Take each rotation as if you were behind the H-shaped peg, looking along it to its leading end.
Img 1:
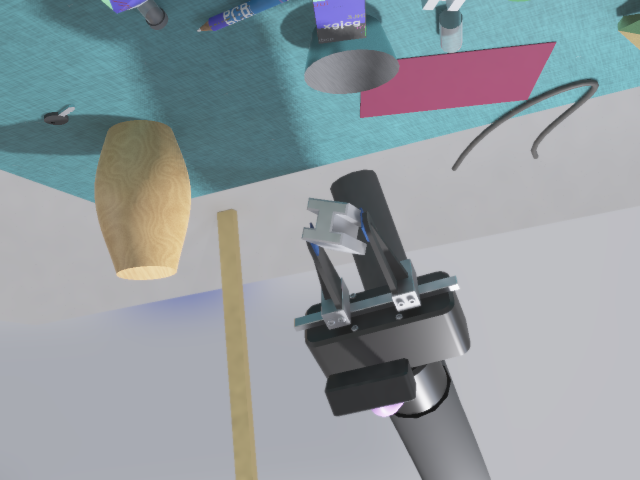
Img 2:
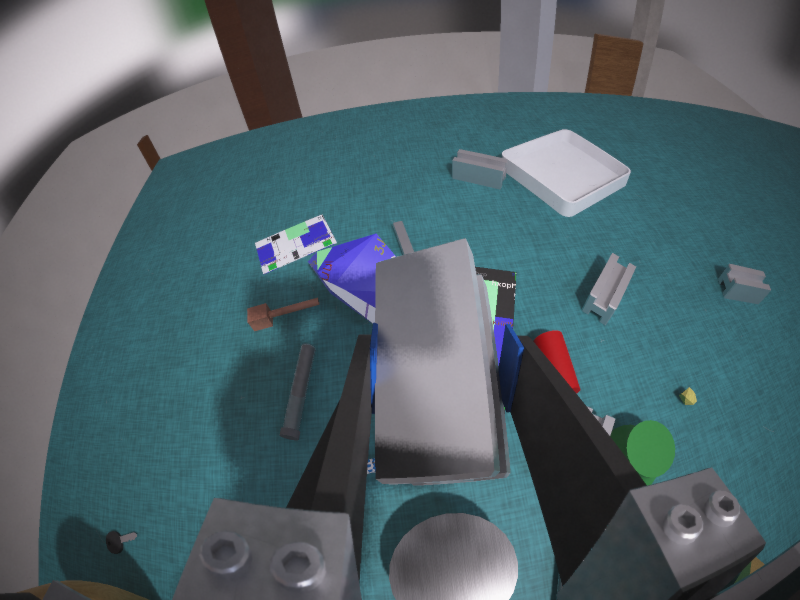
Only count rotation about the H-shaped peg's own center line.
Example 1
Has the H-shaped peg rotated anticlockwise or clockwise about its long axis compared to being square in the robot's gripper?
anticlockwise
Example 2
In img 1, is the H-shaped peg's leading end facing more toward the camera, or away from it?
toward
